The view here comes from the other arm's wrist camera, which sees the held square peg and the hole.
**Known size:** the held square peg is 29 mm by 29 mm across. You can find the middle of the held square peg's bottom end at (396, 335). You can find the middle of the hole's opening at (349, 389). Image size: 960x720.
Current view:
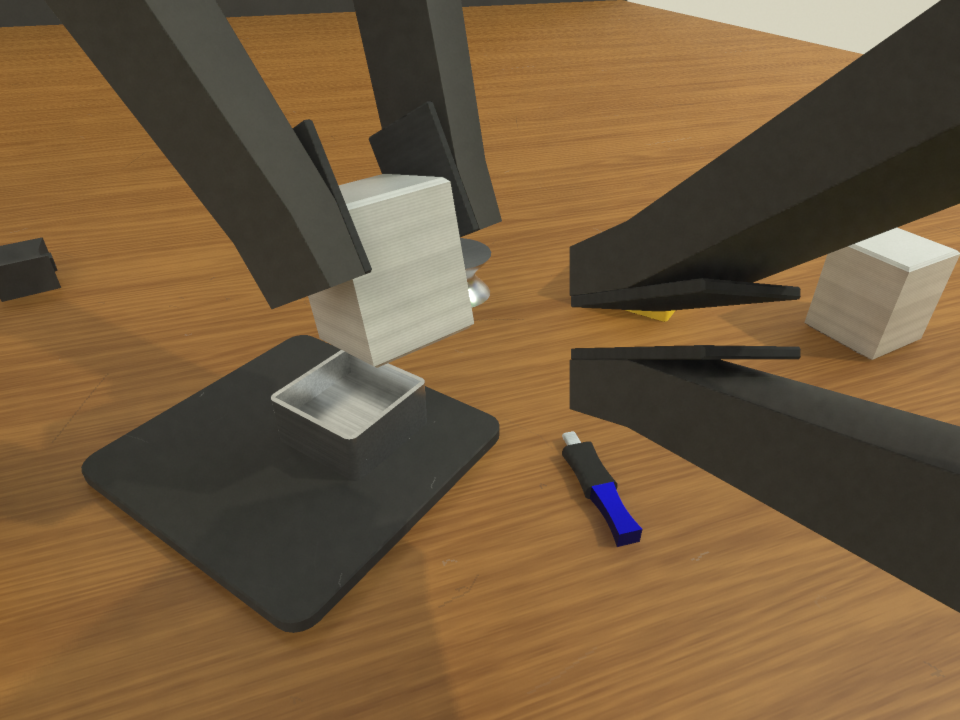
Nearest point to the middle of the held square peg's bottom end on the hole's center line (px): (338, 315)
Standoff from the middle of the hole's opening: 25 mm
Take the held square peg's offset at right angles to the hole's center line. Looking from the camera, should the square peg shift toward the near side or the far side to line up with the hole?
Far side
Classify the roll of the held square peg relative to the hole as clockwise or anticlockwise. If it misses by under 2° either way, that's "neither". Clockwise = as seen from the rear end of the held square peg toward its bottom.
Clockwise
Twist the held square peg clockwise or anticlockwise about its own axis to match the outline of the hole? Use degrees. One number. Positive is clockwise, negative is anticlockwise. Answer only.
-17
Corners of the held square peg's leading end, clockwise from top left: (326, 342), (412, 308), (468, 328), (377, 367)
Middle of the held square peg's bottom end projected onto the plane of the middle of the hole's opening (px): (402, 410)
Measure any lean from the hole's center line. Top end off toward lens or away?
away
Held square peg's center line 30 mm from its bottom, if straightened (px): (387, 225)
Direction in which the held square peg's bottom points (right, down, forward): [0.15, 0.90, 0.41]
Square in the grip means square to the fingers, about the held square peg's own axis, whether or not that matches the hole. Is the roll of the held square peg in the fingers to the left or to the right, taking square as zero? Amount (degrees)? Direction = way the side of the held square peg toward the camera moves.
Left, 14°
